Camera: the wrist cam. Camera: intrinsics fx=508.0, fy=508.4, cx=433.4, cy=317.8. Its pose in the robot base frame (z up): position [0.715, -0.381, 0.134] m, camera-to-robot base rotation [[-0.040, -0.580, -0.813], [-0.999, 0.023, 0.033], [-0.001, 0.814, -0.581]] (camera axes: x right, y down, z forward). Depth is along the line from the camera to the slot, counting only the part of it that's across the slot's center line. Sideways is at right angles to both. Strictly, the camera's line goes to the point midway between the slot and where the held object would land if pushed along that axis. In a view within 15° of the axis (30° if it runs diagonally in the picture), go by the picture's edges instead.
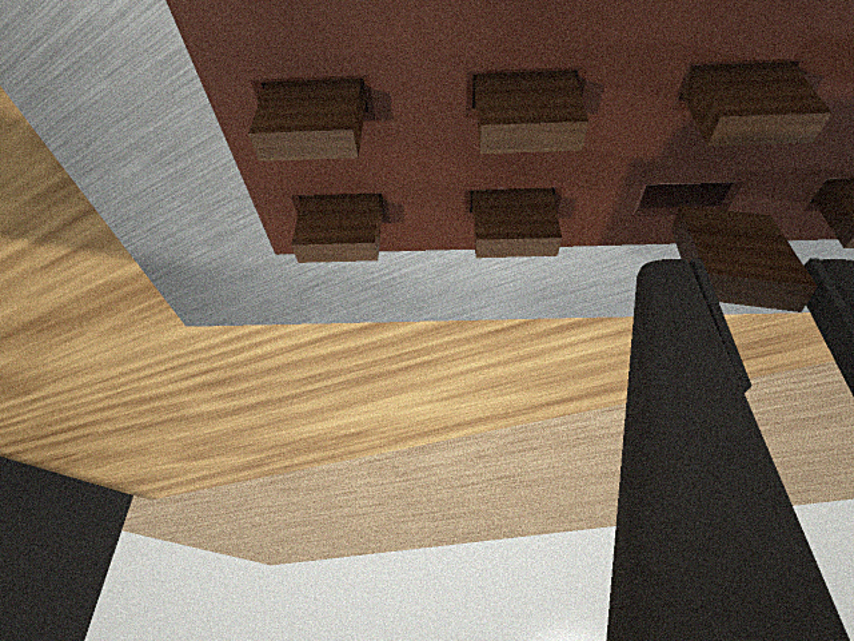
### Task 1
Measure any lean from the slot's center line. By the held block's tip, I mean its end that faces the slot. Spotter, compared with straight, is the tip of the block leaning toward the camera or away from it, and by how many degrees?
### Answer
Away from the camera, 18°
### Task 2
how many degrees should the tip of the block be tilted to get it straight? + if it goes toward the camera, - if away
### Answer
+18°
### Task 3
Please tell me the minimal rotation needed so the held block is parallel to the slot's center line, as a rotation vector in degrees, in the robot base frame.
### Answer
[10, -15, 0]
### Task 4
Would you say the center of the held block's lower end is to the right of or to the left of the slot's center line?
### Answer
Right
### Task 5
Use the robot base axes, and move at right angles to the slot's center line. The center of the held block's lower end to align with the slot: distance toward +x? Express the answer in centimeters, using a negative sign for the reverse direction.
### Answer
-0.22
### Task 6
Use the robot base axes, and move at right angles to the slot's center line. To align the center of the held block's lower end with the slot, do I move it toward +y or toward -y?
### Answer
+y
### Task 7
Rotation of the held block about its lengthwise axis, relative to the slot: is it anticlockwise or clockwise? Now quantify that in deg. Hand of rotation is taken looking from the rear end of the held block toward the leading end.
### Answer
2° clockwise
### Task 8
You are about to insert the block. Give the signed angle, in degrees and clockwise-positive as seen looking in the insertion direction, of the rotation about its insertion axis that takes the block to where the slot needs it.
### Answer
-2°
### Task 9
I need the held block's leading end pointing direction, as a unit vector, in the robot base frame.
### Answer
[-0.25, -0.17, -0.95]
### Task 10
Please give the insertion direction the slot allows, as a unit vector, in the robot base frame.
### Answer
[0.00, 0.00, -1.00]
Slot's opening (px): [686, 199]
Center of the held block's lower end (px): [719, 222]
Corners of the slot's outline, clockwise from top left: [647, 188], [735, 186], [722, 209], [638, 212]
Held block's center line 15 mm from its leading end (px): [742, 270]
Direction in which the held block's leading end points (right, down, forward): [0.18, -0.63, 0.75]
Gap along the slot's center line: 0.85 cm
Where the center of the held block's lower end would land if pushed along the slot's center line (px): [704, 189]
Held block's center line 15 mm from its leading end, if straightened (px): [750, 289]
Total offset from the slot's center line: 0.34 cm
